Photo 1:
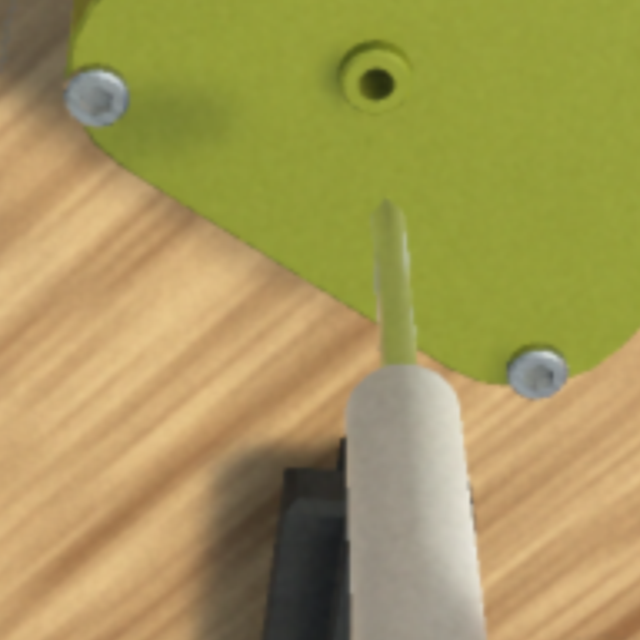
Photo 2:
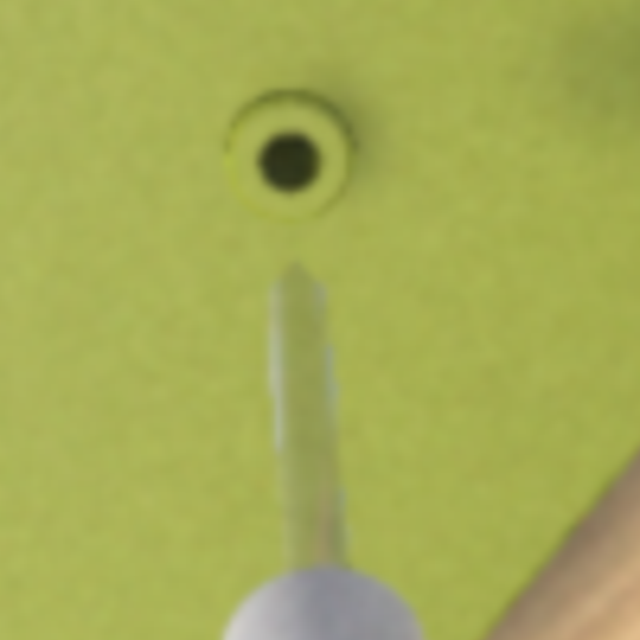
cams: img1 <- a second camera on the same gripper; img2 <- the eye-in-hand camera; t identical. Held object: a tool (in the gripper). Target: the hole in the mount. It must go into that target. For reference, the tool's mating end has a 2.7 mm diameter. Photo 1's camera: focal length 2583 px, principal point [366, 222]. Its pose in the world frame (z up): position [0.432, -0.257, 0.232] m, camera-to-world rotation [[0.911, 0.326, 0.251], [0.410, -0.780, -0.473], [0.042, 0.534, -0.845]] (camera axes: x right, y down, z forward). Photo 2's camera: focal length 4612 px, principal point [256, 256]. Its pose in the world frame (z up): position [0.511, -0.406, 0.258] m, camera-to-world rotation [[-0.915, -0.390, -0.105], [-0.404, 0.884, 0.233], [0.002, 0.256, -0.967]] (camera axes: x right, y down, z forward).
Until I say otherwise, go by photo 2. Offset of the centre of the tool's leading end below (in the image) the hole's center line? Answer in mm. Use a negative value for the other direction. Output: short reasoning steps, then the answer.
Tip at [294, 264], hole at [289, 162]
Gap along the axis ≈ 19.8 mm
Pushed straight in, it lands at [290, 163]
Its miss has a component of 1.5 px down in the image
Scale that way ≈ 19.11 px/mm
Offset = 1.5 / 19.11 = 0.1 mm
So: 0.1

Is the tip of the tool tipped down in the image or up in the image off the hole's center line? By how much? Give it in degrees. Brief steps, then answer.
Tip at [294, 264]
30 mm back along its center line: [316, 560]
If it were straight, that would be at [302, 455]
The difference has a component of 106.8 px down in the image
At about 23.49 px/mm, that's 106.8 / 23.49 = 4.5 mm
Its tail end leans asin(4.5 / 30) = 9° that way, so its tip points up in the image
So: Up, 9 deg
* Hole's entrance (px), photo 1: [376, 84]
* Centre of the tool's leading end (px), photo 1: [386, 199]
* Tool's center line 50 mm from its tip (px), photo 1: [408, 498]
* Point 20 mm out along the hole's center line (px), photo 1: [387, 201]
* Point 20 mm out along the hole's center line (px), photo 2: [293, 263]
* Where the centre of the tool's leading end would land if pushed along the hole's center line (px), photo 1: [375, 83]

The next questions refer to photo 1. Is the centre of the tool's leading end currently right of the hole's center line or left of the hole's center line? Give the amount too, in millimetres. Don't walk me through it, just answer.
0.0 mm
